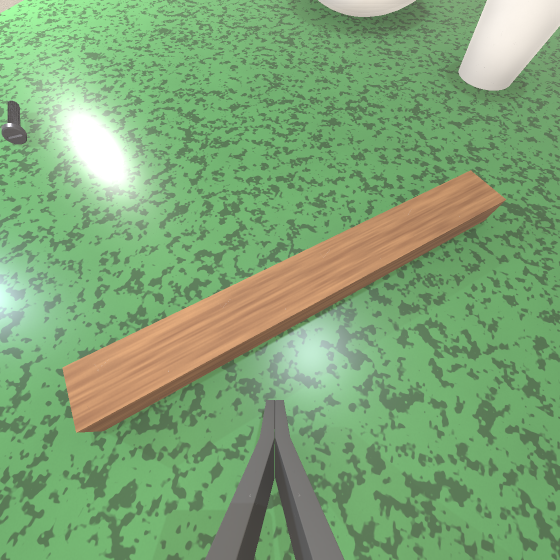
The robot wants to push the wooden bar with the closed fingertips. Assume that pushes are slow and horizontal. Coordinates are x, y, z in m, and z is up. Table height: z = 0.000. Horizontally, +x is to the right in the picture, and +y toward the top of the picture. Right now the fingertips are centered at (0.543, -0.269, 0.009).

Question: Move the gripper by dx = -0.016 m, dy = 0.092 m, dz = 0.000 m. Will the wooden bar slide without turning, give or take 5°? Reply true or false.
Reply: false
